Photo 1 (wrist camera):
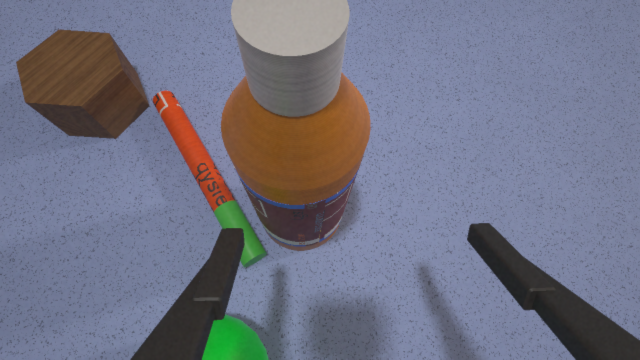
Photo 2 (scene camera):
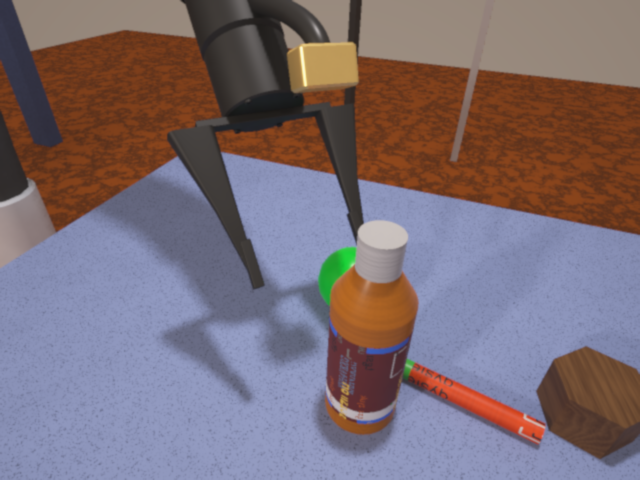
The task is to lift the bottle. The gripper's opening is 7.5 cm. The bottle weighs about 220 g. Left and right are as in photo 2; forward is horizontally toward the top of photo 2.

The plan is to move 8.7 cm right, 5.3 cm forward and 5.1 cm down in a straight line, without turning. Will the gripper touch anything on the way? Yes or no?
No
